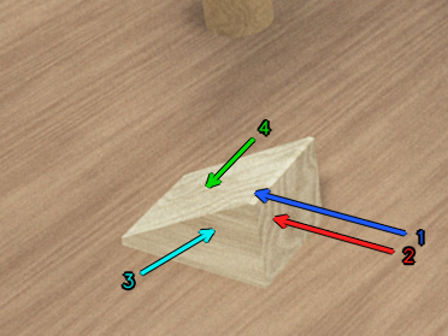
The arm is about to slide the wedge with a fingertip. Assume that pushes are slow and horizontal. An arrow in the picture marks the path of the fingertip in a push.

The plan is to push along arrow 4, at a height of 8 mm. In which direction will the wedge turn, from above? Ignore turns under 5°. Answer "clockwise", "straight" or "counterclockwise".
counterclockwise
